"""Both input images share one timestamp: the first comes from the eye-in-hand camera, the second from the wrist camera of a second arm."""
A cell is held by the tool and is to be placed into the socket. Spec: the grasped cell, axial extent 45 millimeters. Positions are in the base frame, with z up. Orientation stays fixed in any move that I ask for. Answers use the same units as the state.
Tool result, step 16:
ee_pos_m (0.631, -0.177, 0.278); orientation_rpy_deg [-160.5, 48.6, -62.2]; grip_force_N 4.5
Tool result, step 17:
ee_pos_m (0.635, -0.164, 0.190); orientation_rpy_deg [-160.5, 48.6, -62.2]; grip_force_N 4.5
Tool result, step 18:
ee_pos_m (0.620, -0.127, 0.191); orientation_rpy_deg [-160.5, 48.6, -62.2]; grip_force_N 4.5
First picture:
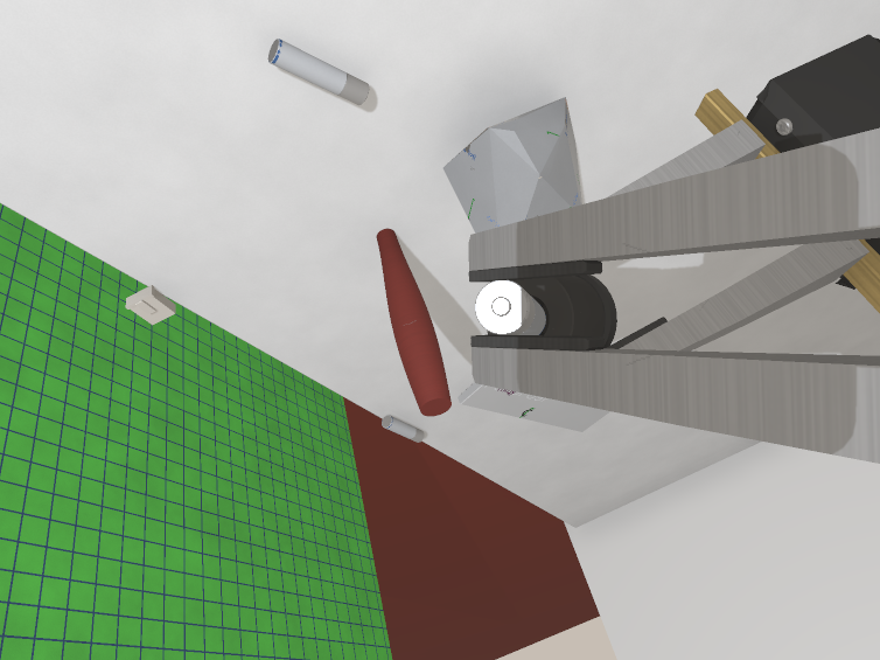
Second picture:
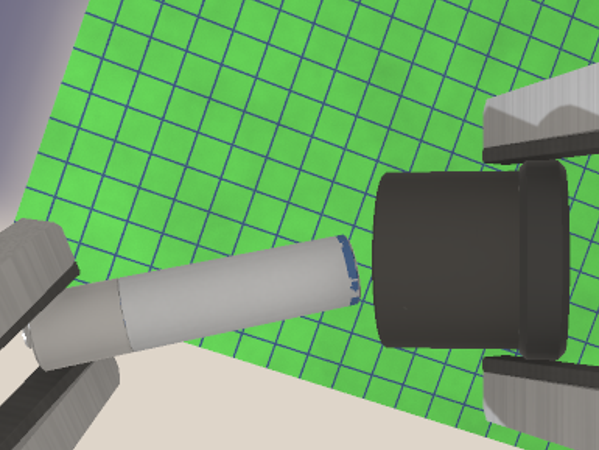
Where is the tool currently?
(0.620, -0.127, 0.191)
